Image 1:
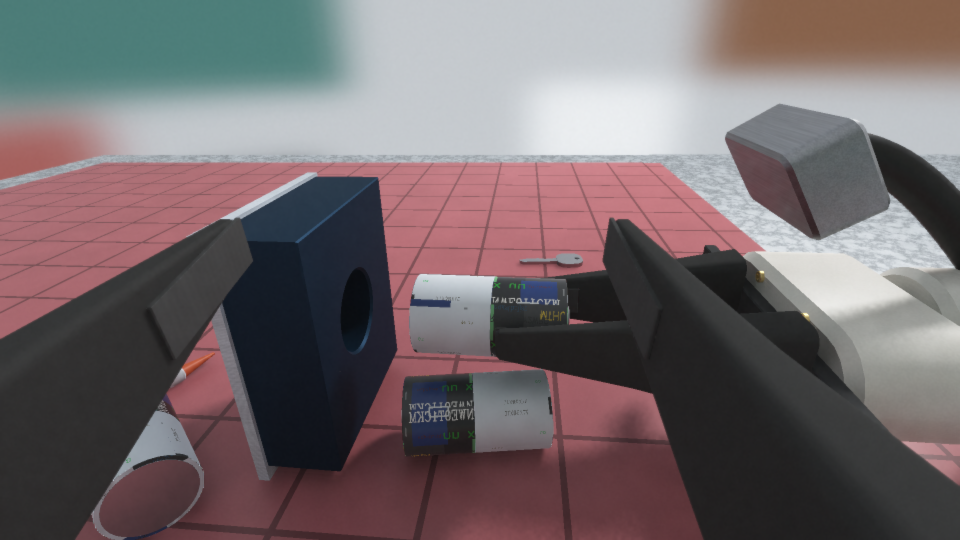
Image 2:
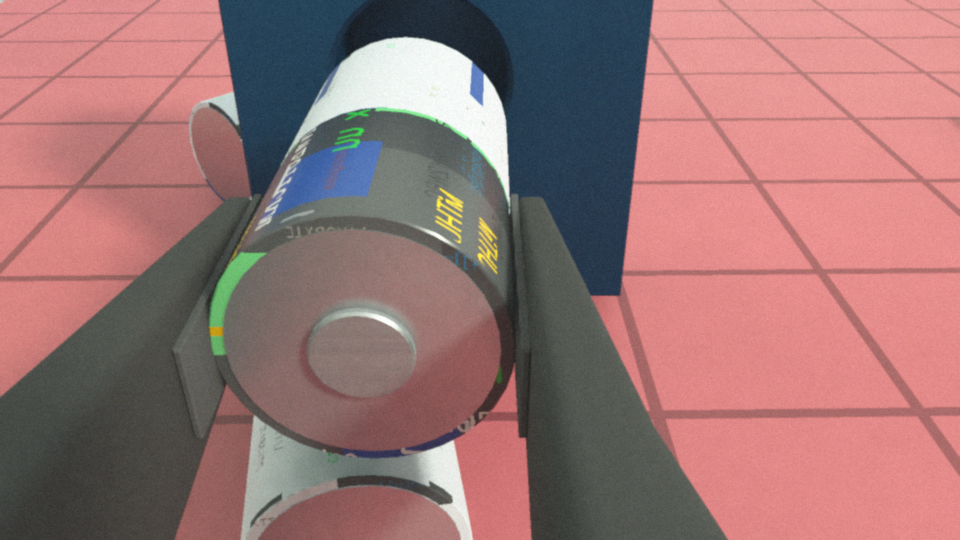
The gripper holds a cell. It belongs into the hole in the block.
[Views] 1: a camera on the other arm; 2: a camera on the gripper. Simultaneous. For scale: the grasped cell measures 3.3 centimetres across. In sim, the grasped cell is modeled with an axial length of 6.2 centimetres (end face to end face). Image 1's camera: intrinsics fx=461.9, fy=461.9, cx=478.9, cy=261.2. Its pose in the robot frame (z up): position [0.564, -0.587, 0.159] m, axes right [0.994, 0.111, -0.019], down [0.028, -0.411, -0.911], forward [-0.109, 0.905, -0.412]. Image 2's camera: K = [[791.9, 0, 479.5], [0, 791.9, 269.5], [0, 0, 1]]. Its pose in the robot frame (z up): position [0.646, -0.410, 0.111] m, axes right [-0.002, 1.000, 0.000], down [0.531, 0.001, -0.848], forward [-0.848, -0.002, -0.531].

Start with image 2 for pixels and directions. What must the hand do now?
It's lined up and straight, so slide it straight in.
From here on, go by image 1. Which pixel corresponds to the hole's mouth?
(358, 310)
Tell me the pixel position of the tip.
(418, 312)
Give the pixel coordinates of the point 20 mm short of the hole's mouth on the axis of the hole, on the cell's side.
(403, 312)
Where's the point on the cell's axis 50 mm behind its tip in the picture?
(537, 318)
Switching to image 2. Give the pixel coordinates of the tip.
(410, 132)
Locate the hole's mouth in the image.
(421, 82)
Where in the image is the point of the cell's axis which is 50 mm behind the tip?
(375, 293)
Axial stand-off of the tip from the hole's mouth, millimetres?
26.6 mm
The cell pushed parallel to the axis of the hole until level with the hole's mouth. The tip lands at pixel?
(420, 81)
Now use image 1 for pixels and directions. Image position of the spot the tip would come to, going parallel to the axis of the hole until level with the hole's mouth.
(358, 310)
